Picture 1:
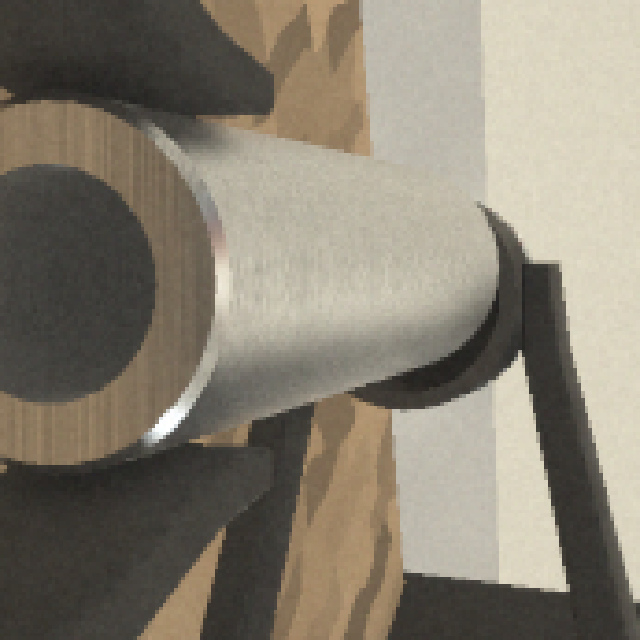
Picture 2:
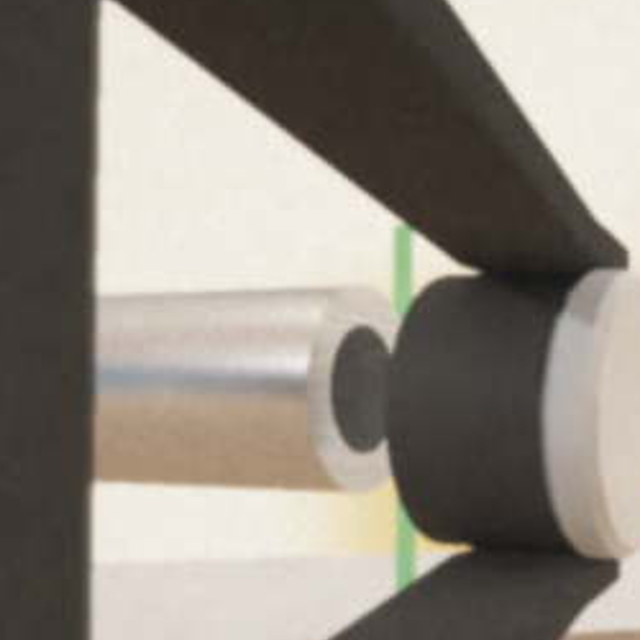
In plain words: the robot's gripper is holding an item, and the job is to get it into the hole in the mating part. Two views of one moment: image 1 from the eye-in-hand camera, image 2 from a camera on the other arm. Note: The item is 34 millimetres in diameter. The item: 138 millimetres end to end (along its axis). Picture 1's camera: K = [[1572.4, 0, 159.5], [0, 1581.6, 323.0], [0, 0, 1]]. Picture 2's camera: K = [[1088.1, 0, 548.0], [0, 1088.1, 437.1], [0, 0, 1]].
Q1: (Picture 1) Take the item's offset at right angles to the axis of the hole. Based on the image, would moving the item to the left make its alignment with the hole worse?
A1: No
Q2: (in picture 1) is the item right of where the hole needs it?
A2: yes
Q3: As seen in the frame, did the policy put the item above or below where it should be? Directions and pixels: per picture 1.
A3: Above
